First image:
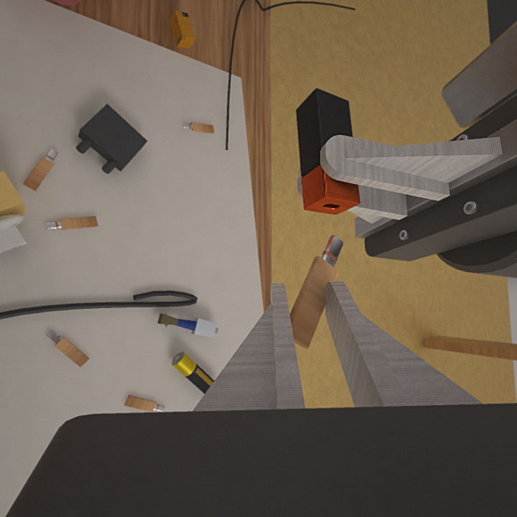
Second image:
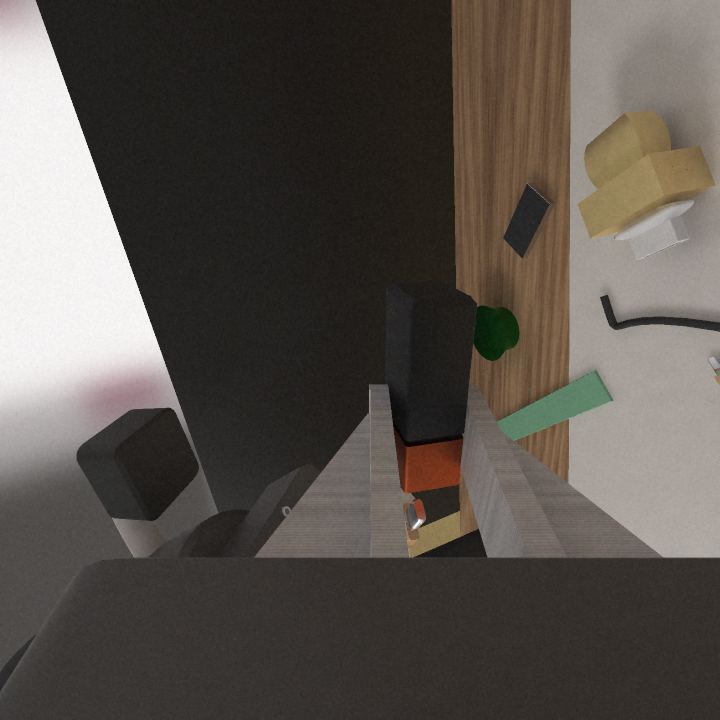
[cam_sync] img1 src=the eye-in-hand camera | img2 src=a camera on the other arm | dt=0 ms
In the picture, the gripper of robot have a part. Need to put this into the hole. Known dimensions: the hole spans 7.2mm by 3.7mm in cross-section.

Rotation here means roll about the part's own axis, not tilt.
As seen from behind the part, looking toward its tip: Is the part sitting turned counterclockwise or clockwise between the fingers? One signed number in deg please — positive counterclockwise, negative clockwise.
-31

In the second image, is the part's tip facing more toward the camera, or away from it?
Toward
